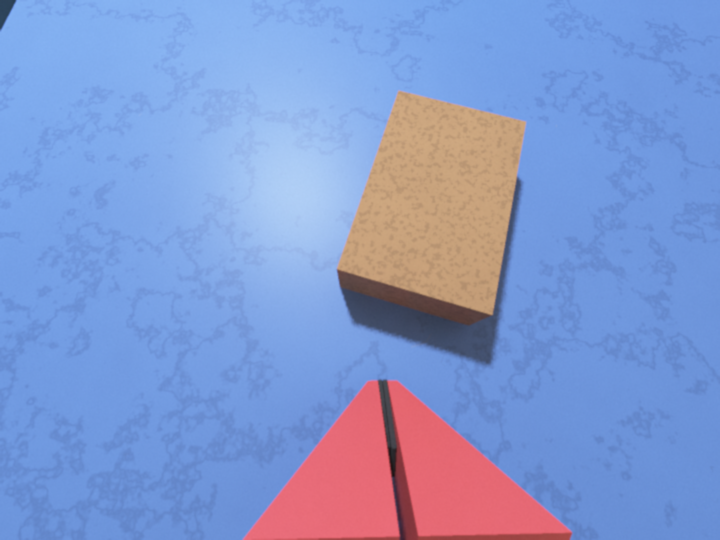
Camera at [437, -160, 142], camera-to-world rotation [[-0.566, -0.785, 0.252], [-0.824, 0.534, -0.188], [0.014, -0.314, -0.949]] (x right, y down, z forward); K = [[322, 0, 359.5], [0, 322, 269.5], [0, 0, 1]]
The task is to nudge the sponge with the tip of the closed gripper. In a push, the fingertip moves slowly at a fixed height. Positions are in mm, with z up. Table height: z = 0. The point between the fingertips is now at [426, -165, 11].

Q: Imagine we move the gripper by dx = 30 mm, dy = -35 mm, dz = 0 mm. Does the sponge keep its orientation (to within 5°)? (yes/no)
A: yes
